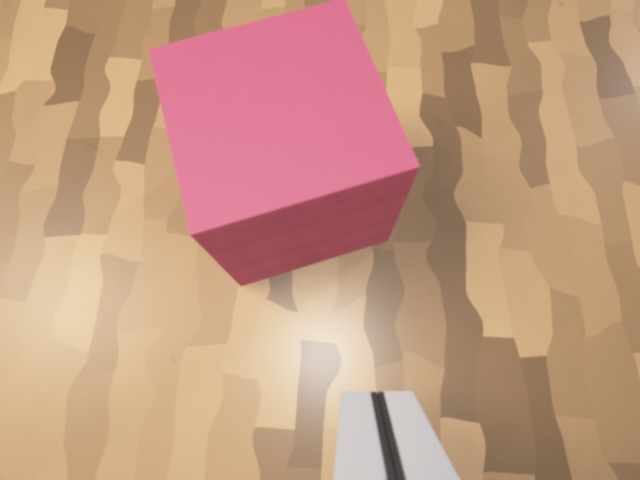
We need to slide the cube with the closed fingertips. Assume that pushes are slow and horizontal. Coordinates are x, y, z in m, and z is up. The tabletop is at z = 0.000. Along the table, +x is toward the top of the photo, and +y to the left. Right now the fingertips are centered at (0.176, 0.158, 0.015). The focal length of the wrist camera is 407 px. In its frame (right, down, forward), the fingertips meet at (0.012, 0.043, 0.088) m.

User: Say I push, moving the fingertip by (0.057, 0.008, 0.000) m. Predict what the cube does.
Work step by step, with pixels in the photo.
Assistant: The push goes from (376, 440) to (337, 198).
In the photo, it goes mostly up.
The center of mass is at (286, 159). Projected to the push's height, it's at (289, 172).
The push's line passes right of the center of mass.
Pushing up, right of the center of mass, turns it counterclockwise.
Answer: It slides, and turns counterclockwise by about 15° (seen from above).
